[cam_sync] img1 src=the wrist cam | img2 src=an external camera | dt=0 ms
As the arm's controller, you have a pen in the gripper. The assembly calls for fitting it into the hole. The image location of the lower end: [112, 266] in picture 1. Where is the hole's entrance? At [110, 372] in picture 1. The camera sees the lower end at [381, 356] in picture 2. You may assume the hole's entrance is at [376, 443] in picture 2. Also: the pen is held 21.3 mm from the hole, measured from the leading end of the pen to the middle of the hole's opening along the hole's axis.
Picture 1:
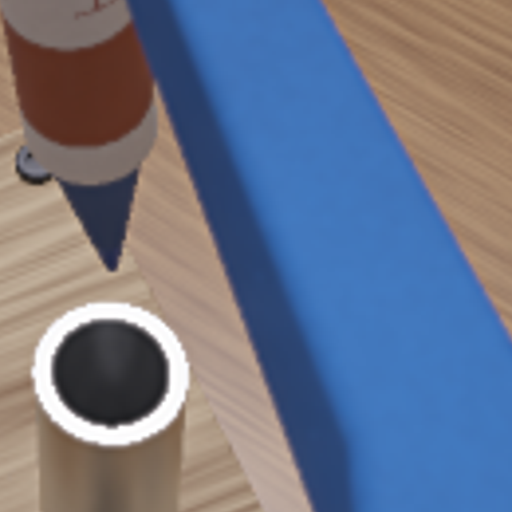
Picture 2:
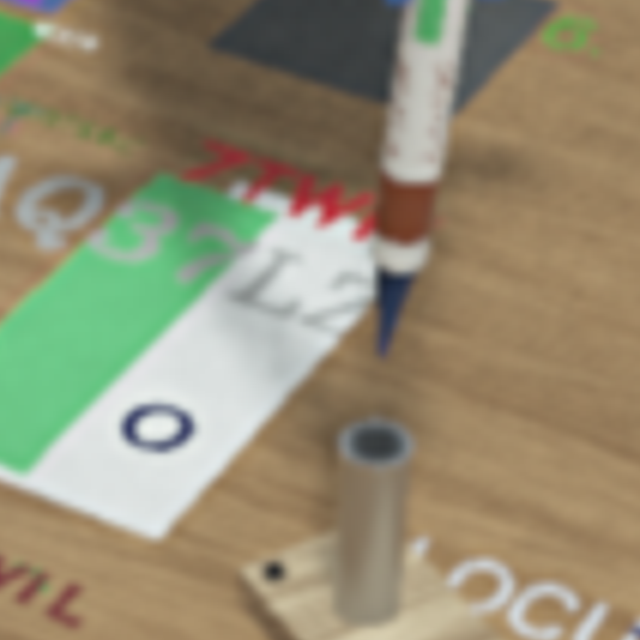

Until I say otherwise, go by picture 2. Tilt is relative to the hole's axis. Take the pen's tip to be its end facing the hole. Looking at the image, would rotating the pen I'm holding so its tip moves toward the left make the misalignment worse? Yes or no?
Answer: Yes
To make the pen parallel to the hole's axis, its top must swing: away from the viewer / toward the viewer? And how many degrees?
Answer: toward, 1°
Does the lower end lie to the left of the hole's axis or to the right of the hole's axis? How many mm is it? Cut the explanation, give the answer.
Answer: left, 0.1 mm
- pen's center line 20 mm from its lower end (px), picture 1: [94, 150]
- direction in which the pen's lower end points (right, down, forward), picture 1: [0.18, 0.60, 0.78]
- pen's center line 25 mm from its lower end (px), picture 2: [398, 250]
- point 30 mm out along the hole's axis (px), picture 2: [384, 321]
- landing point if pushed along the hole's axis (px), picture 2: [376, 442]
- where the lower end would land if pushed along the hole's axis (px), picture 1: [111, 373]
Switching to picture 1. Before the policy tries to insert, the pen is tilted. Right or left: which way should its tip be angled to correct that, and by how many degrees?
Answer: Left, 4 degrees
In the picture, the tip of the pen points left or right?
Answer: right
